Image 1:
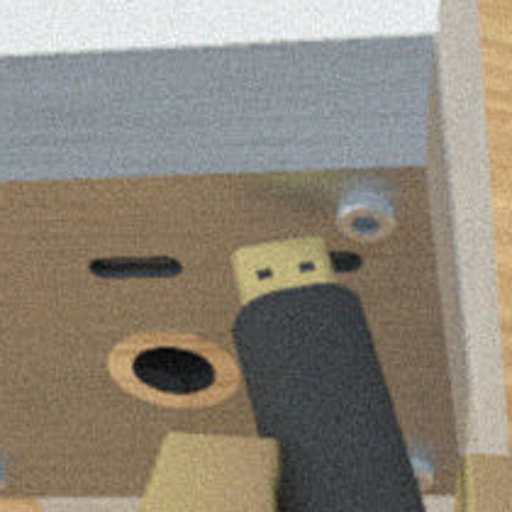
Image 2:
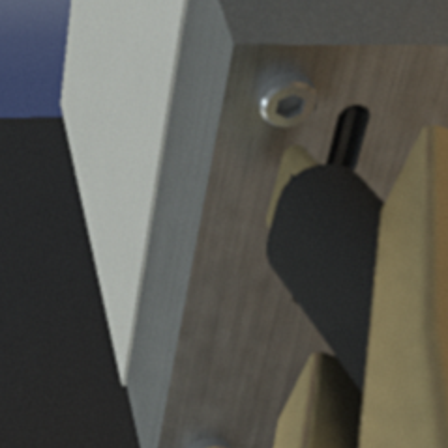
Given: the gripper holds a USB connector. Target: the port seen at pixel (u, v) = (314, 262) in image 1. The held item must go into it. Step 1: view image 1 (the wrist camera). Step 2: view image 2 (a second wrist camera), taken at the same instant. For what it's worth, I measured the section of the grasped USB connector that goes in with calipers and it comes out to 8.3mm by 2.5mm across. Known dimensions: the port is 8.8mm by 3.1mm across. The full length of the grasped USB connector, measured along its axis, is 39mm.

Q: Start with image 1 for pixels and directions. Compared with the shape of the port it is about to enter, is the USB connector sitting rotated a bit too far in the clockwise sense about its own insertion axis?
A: Yes
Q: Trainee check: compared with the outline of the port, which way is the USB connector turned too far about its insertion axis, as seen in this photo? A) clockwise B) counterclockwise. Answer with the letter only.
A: A
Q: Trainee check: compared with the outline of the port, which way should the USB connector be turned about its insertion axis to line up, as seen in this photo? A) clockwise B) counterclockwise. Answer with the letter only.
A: B
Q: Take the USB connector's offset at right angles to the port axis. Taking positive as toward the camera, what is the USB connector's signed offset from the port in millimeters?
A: +5.4 mm
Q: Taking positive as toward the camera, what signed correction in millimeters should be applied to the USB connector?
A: -5.4 mm
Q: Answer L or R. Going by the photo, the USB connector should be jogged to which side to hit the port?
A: R
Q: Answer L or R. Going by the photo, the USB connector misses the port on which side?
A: L
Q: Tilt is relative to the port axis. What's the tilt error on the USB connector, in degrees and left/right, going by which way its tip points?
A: 18° left
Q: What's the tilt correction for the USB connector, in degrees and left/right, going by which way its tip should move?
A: 18° right
